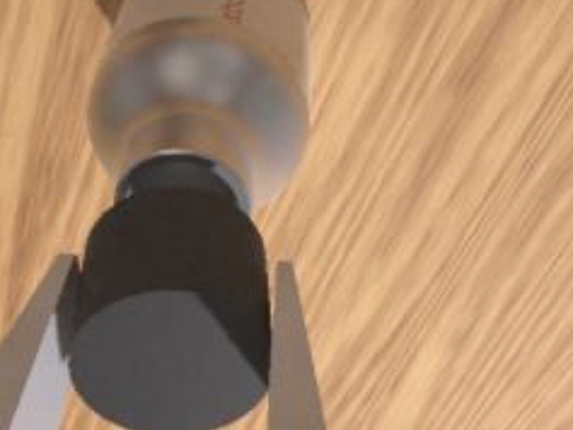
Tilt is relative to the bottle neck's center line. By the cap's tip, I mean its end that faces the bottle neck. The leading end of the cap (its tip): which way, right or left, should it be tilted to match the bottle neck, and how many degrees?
Right, 5°
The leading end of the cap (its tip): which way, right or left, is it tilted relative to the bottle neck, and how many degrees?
Left, 5°
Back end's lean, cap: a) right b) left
a
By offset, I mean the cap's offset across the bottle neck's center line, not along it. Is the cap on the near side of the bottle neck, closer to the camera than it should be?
No
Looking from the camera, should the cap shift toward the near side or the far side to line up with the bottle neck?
Near side
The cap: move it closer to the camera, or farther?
Closer
